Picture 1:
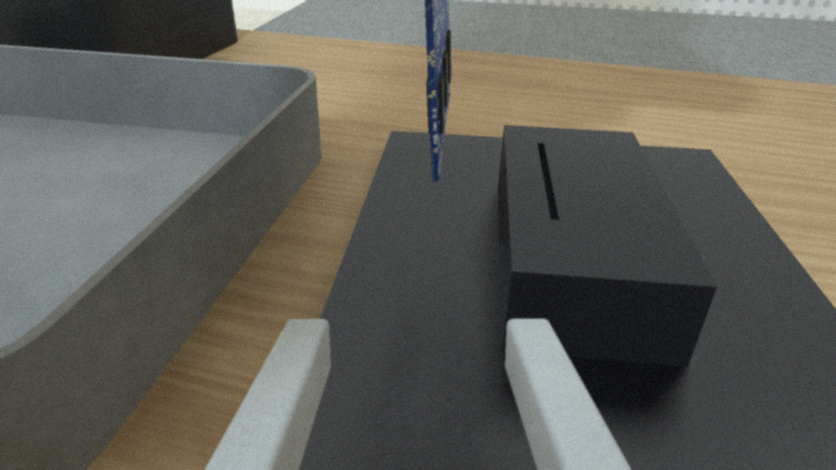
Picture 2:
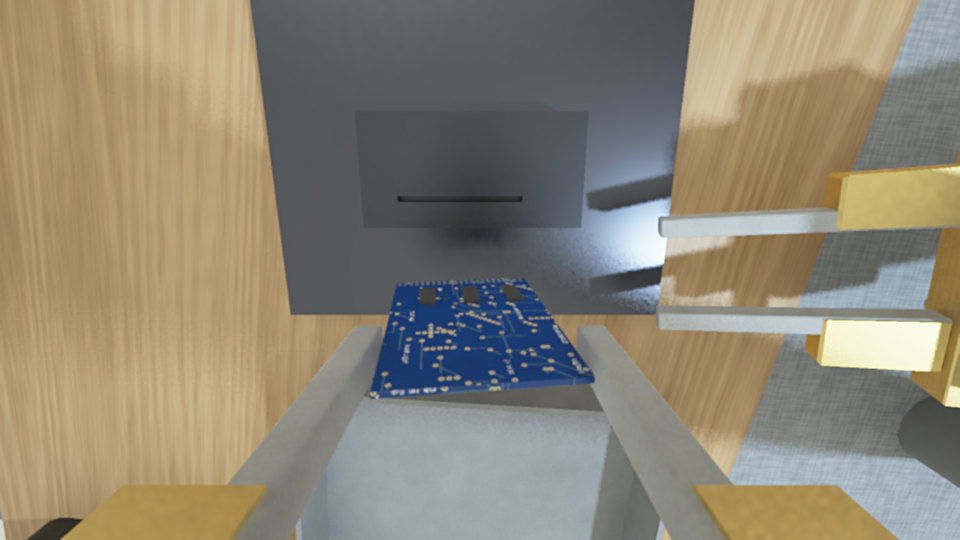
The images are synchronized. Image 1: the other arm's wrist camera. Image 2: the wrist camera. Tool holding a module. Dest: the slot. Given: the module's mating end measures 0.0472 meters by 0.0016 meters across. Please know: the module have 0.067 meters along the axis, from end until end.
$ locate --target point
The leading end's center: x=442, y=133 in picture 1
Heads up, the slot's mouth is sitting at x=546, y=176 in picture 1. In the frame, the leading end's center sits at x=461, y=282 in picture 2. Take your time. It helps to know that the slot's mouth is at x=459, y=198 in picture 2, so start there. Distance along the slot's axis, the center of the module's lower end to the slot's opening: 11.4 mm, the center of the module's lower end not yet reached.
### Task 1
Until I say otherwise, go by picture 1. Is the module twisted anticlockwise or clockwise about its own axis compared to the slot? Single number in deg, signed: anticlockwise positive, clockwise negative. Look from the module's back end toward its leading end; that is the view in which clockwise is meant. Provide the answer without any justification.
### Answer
0

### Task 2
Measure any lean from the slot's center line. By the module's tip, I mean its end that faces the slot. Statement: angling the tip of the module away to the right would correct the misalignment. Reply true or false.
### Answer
false

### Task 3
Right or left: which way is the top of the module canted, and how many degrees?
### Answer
Left, 3 degrees

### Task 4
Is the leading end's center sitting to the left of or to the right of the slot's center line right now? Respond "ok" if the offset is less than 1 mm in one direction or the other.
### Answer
left

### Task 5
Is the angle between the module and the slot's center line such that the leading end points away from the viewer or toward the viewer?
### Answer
away

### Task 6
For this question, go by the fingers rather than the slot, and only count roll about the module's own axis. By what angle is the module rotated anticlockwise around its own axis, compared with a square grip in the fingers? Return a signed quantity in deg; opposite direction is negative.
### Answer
0
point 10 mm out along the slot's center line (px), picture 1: x=552, y=143
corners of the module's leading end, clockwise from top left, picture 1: x=444, y=95, x=450, y=95, x=438, y=180, x=432, y=180
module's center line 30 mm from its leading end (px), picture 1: x=439, y=22
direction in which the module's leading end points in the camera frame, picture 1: [0.05, 0.78, 0.63]
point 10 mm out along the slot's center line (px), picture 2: x=458, y=200
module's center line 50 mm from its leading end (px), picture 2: x=477, y=347
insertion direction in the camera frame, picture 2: [0.00, -0.25, 0.97]
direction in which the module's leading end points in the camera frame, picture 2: [-0.12, -0.30, 0.95]
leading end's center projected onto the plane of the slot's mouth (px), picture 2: x=463, y=274
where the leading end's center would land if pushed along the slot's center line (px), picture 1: x=440, y=171
